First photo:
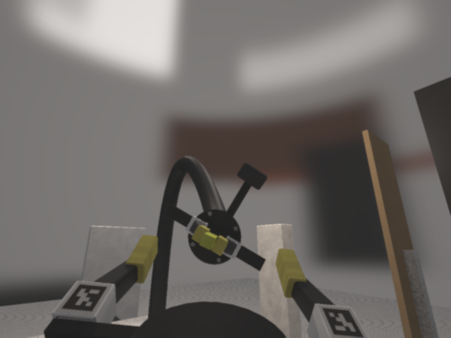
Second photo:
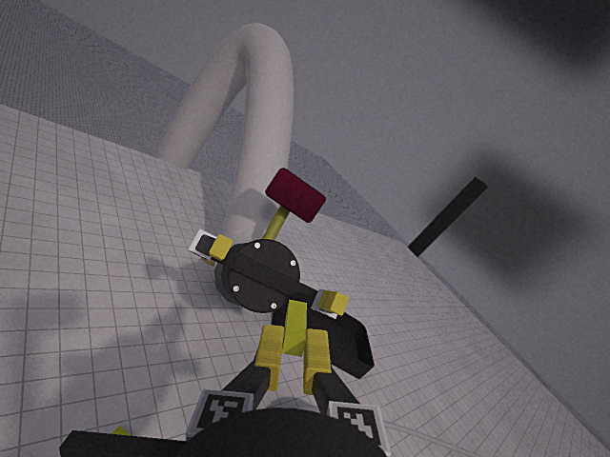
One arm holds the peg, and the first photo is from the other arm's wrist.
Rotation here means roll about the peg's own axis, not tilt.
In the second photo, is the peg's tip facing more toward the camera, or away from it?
away
